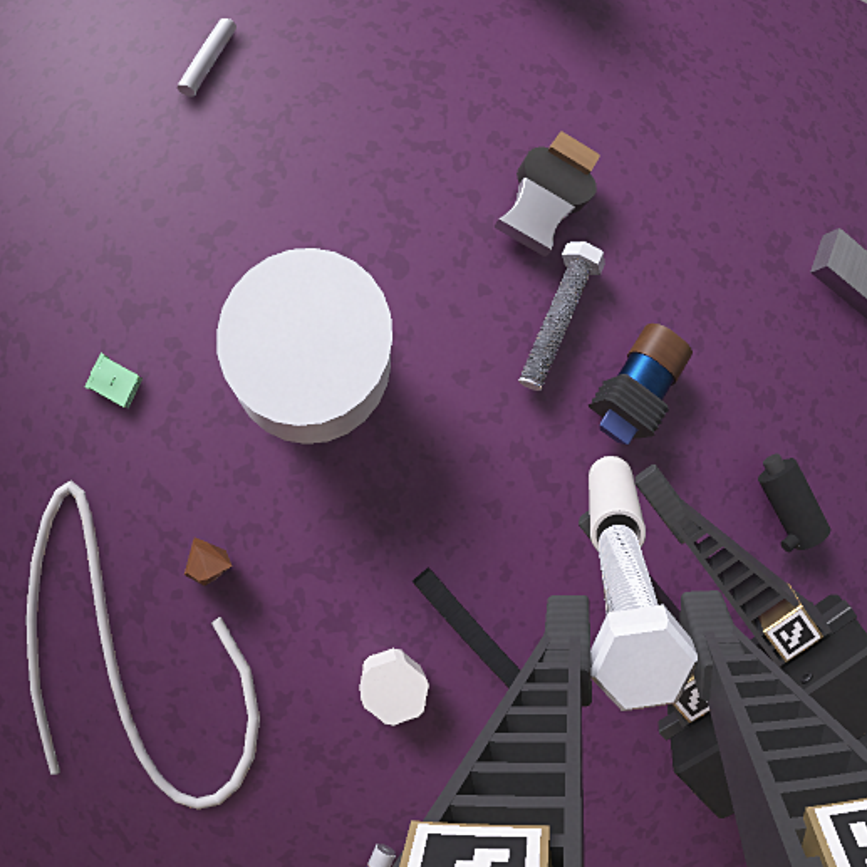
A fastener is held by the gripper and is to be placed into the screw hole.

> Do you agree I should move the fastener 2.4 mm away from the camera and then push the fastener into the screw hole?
Not yet. That move goes the wrong way. Swing the fastener's back end 5 deg away from the camera, pivoting on its tip. Move the fastener 2.4 mm towards the camera. Then guide it straight in.
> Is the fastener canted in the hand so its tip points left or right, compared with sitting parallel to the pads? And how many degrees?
Left, 1 deg
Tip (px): [618, 543]
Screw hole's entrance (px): [618, 534]
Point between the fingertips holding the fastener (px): [635, 611]
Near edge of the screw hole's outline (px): [615, 514]
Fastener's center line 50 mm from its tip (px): [633, 616]
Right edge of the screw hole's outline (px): [640, 531]
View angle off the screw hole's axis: 23 deg
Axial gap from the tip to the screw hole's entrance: 0.6 mm
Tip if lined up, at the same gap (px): [618, 535]
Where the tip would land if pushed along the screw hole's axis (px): [618, 542]
